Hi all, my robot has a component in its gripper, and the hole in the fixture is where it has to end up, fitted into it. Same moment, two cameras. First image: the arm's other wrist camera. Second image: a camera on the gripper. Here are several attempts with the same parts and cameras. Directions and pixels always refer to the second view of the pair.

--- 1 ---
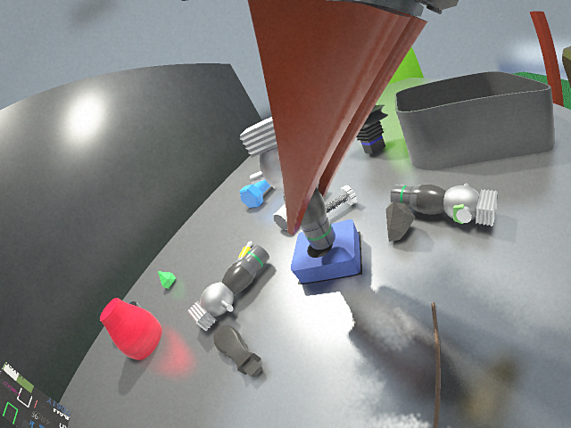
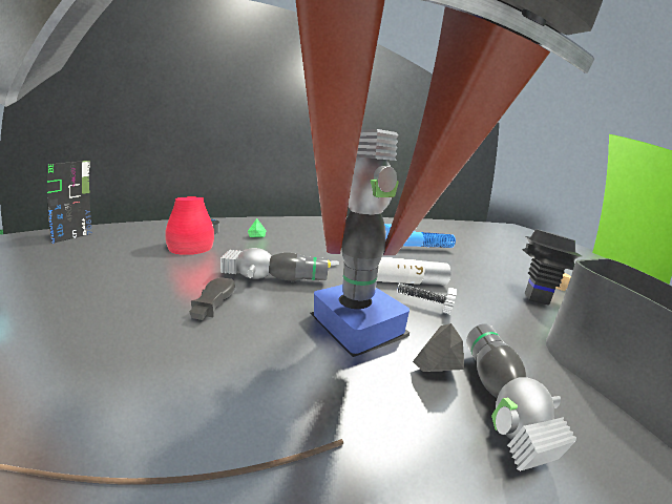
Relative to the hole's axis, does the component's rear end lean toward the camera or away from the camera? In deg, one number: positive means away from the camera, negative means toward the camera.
-2
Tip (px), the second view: [358, 292]
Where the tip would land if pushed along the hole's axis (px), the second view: [357, 306]

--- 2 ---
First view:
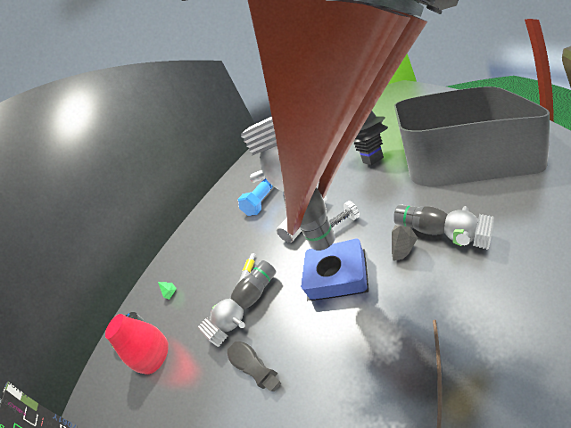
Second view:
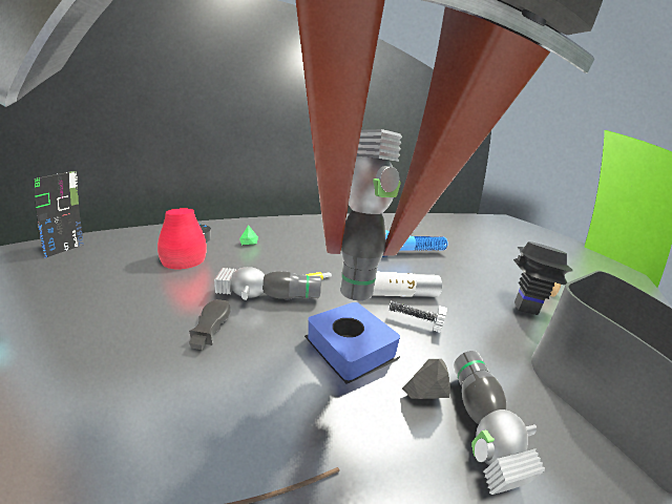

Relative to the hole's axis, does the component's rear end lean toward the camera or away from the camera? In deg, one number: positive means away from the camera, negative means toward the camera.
2
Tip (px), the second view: [356, 292]
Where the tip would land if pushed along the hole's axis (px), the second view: [352, 331]

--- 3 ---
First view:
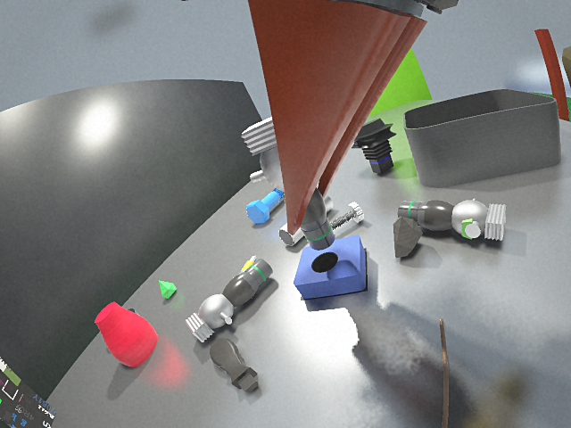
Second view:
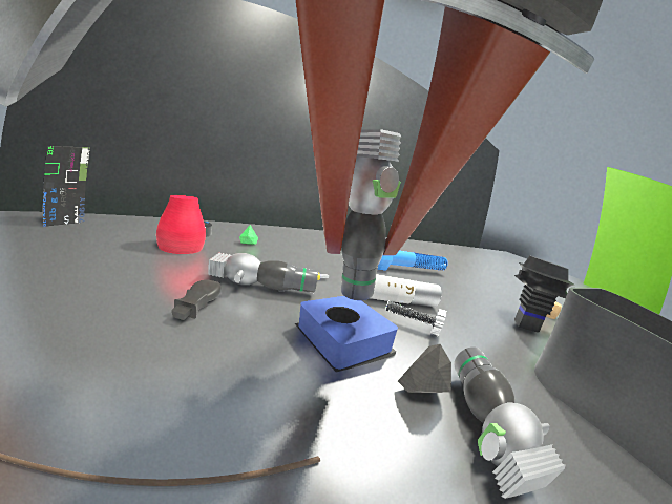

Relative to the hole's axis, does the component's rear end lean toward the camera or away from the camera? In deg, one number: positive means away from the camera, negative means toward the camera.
-6
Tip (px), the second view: [357, 292]
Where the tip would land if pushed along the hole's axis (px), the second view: [352, 316]

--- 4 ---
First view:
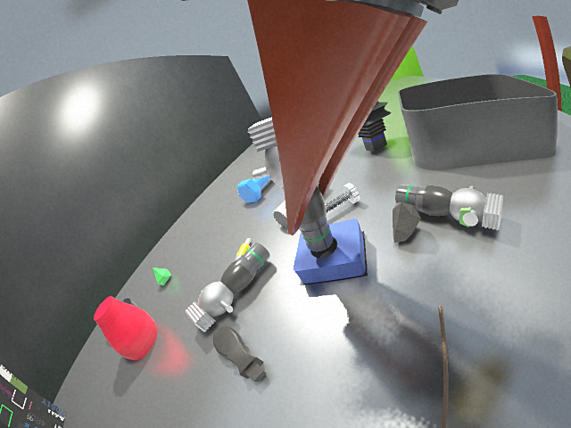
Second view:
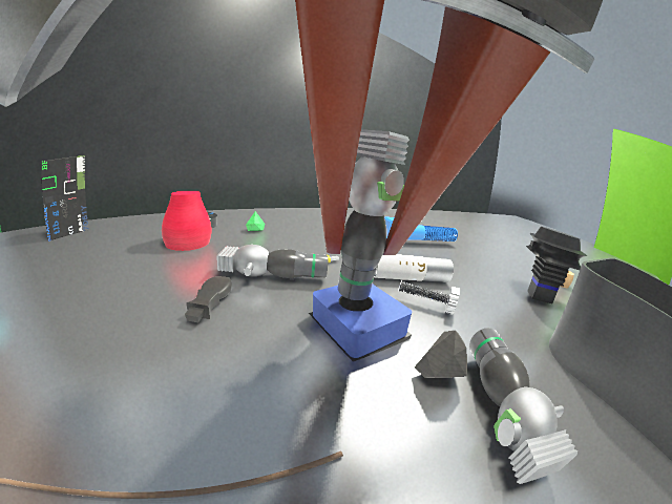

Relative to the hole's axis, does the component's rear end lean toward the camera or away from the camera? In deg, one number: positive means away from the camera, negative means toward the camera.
-1
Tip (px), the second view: [353, 291]
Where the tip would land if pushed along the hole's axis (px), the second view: [352, 303]

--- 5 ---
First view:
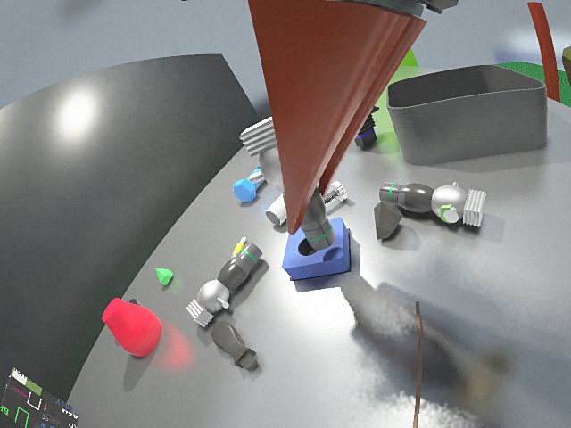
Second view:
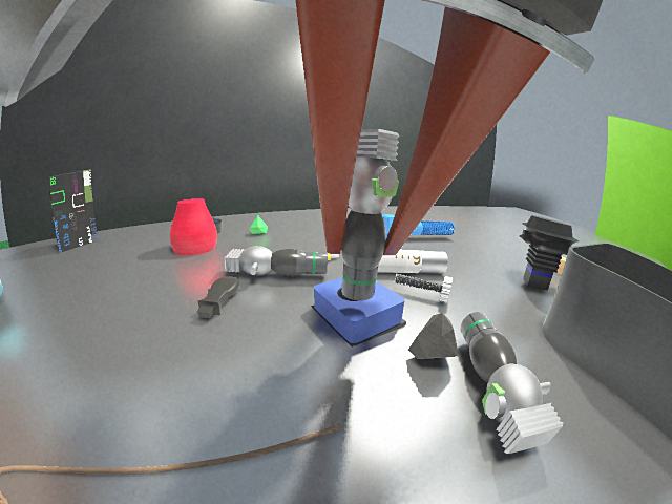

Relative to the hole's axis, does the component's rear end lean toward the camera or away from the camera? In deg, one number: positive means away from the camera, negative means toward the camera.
1
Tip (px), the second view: [357, 292]
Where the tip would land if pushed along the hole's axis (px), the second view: [357, 307]
